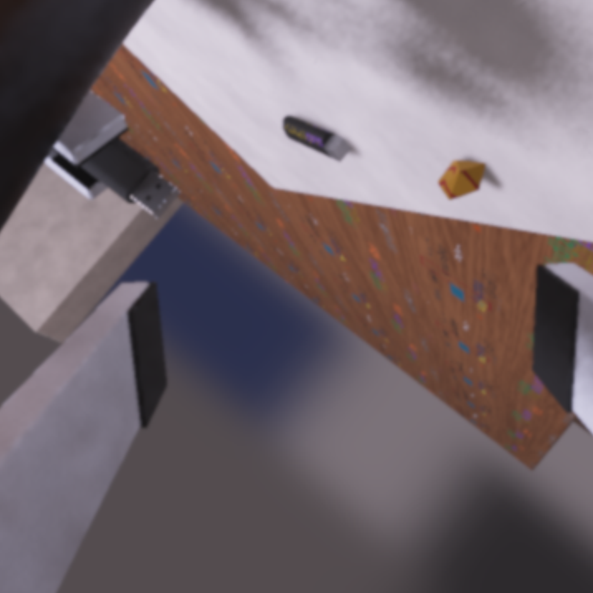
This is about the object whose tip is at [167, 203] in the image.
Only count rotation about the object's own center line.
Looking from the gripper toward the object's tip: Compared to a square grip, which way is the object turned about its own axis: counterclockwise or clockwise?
clockwise
